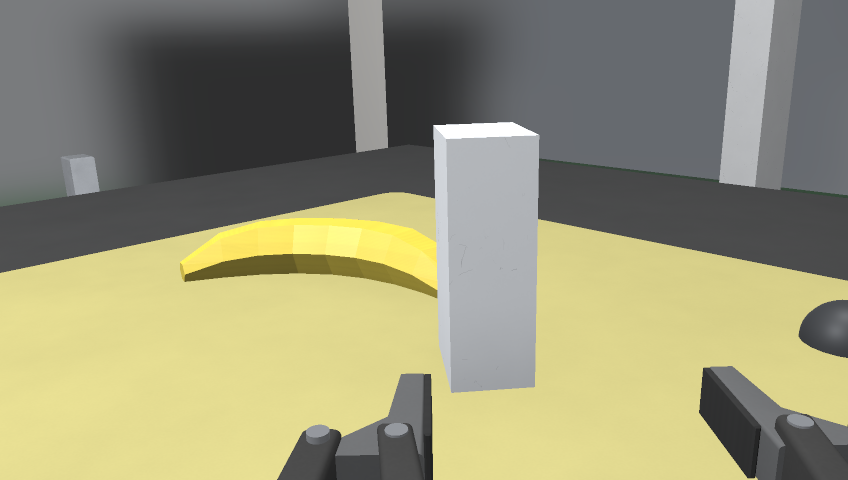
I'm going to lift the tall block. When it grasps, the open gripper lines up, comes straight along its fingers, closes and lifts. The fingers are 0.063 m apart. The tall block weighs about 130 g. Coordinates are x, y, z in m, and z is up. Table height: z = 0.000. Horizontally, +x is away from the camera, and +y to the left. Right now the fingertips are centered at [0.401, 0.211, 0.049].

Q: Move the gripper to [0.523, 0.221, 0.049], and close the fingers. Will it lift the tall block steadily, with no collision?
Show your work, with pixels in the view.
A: Open fingertips: [402, 249] and [557, 245]
Their height above the table: 0.049 m
Way in: clear.
The fingers overlap it by 0.031 m from their tips.
Width at the pads: 0.034 m
Once gripped, the pads press on it head-on.
Weight: about 130 g
Center of mass: [482, 252]
The pads can hold that.
Answer: Yes.
